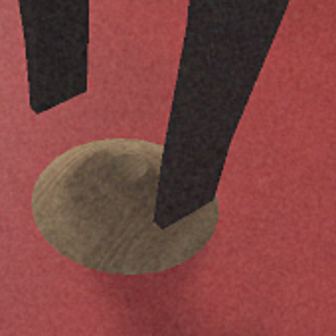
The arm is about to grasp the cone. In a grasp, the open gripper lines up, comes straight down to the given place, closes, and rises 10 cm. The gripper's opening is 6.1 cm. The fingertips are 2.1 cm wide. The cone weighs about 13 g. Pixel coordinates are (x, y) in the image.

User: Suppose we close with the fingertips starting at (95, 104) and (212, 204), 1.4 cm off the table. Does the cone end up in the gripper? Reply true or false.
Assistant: false
